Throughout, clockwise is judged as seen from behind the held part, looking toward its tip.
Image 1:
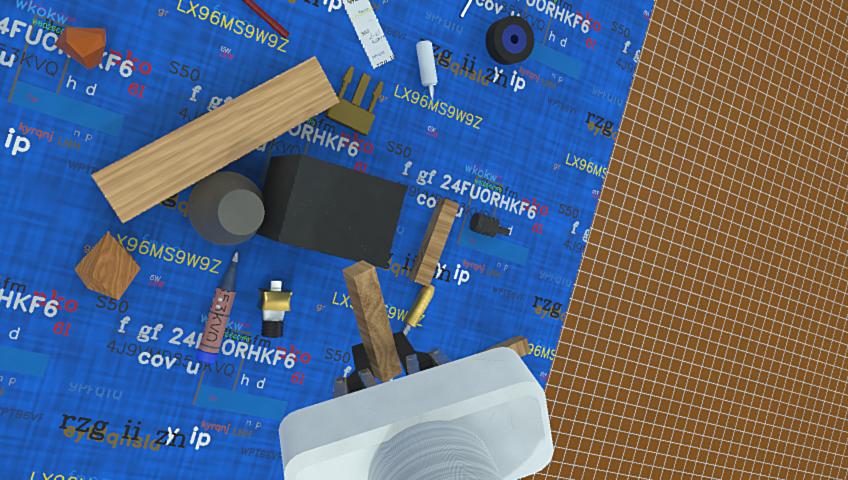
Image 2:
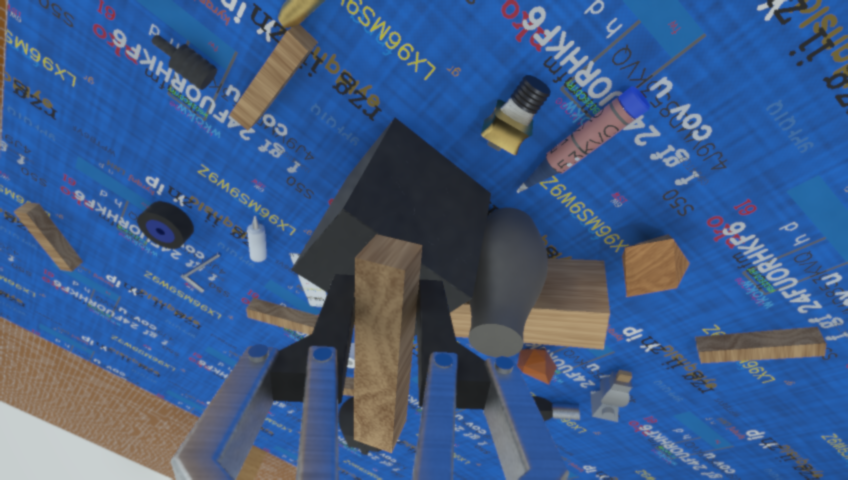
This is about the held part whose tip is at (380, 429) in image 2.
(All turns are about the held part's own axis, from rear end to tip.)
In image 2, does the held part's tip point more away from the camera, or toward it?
away
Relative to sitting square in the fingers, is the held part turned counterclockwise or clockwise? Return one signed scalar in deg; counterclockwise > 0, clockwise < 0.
-20
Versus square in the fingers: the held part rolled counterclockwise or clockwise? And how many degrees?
20° clockwise
